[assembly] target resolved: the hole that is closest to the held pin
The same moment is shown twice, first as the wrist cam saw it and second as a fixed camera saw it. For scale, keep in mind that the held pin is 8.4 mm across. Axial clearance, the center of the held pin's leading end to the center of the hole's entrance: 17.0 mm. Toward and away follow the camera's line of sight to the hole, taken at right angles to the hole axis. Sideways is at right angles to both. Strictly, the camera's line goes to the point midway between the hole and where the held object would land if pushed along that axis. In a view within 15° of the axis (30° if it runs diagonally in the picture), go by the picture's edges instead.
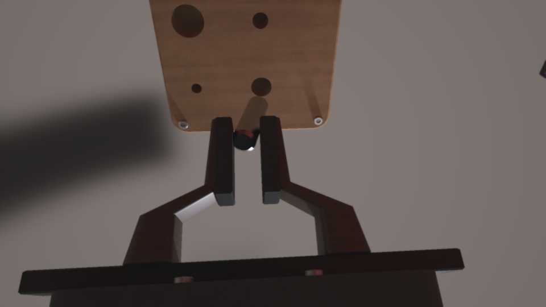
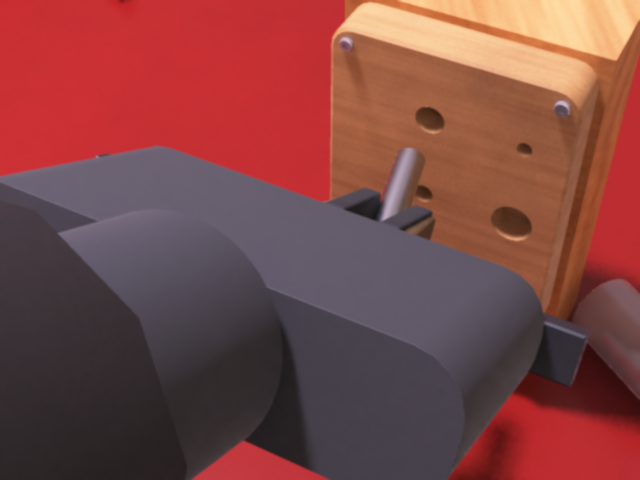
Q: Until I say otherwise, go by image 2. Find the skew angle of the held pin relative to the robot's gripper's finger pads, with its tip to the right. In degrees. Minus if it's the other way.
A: -11

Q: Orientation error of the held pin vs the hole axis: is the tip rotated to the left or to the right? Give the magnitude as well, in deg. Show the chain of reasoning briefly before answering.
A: Tip at (411, 156)
20 mm back along its center line: (394, 207)
If it were straight, that would be at (380, 199)
The difference has a component of 15.3 px to the right
At about 3.75 px/mm, that's 15.3 / 3.75 = 4.1 mm
Its back end leans asin(4.1 / 20) = 12° that way, so its tip points to the left
Answer: 12° left
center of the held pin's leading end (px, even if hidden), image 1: (258, 104)
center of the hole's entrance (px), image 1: (261, 87)
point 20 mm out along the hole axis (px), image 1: (263, 108)
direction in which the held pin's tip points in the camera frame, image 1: [0.12, -0.51, 0.85]
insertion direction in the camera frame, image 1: [-0.07, -0.58, 0.81]
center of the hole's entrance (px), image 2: (429, 120)
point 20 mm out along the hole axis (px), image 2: (401, 160)
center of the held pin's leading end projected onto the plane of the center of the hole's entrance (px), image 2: (435, 122)
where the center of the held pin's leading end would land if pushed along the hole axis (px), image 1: (257, 87)

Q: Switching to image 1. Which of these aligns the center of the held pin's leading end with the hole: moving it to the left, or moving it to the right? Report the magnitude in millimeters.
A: 1.9 mm right

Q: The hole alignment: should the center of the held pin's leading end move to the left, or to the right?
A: right

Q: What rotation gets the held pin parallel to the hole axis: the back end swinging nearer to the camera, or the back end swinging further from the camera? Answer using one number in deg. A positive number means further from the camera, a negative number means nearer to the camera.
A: +5
